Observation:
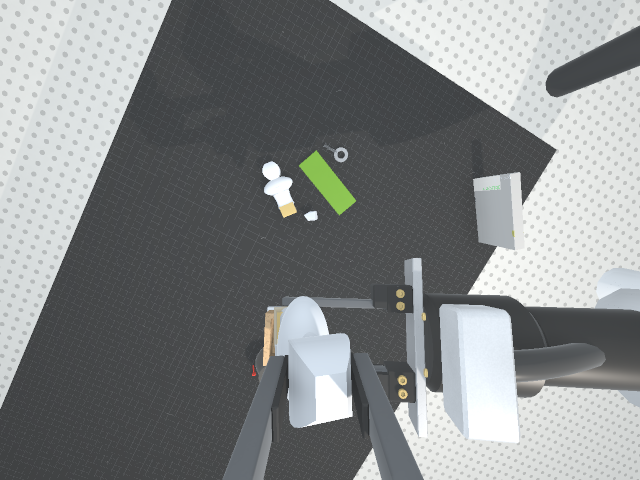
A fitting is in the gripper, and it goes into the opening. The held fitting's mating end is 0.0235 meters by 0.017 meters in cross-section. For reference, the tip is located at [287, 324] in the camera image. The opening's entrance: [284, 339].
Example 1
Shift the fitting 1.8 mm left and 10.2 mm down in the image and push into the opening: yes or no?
No. Tilt the fitting's back end 13.5 degrees left and 3.0 degrees up in the image, pivoting on its tip. Twist it 3.1 degrees clockwise, as seen from its back end. Then make that move, and slide it straight in.
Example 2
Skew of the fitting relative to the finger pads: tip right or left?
Left
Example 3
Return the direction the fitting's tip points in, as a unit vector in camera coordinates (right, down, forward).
[-0.28, 0.08, 0.96]
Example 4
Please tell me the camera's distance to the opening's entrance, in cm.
17.7 cm
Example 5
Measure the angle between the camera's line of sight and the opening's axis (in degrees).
14.5 degrees
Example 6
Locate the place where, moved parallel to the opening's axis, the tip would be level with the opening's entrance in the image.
[287, 323]
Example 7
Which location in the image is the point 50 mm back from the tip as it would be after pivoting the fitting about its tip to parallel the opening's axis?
[277, 346]
